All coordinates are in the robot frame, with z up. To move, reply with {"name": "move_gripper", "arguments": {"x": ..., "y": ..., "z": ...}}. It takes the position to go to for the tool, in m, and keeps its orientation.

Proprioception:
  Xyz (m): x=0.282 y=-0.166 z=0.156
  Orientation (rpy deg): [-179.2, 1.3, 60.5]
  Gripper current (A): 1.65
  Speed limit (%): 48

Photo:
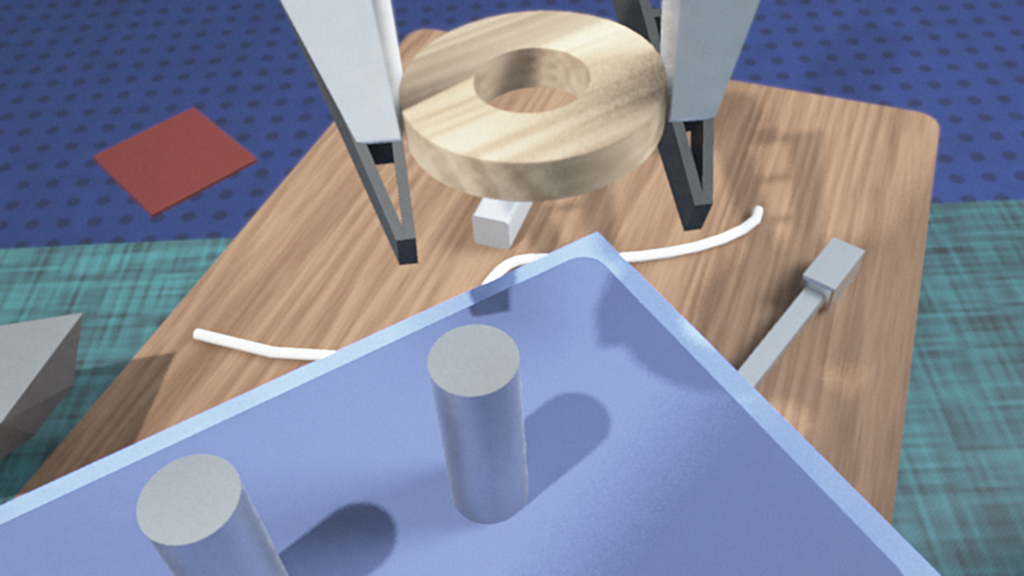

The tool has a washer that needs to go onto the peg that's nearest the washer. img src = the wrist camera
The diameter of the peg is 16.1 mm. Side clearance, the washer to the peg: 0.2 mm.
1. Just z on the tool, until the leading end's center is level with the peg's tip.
{"name": "move_gripper", "arguments": {"x": 0.282, "y": -0.166, "z": 0.112}}
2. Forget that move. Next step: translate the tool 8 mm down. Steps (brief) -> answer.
Now at x=0.282 y=-0.166 z=0.156
Move by x=0.000 y=0.000 z=-0.008
x: 0.282 + 0.000 = 0.282
y: -0.166 + 0.000 = -0.166
z: 0.156 - 0.008 = 0.148
Final answer: {"name": "move_gripper", "arguments": {"x": 0.282, "y": -0.166, "z": 0.148}}
